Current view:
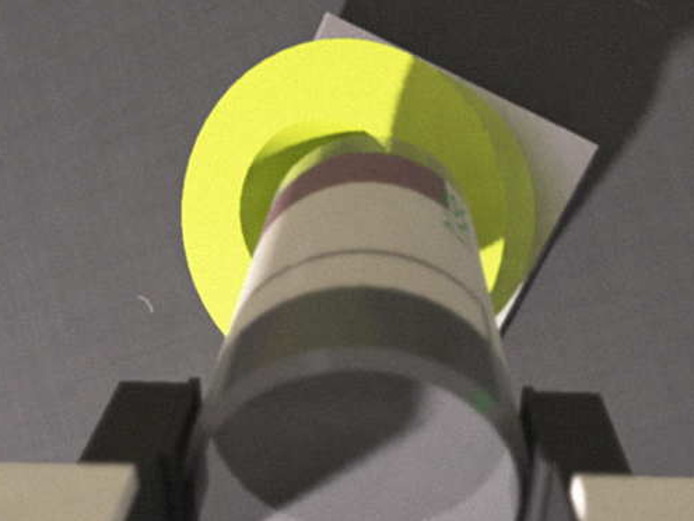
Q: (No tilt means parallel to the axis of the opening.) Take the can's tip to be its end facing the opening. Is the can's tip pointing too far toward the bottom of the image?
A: No
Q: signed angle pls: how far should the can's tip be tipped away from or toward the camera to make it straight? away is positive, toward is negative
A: -20°
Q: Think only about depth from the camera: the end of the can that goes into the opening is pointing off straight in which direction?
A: Away from the camera
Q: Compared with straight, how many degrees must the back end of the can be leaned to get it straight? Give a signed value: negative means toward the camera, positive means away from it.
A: +20°
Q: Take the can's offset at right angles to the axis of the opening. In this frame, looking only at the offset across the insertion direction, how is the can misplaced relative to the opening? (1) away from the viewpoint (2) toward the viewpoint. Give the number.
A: 2
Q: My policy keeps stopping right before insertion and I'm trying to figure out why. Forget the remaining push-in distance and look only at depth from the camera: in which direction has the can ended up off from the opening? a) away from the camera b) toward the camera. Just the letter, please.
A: b
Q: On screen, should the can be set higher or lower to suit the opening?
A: higher
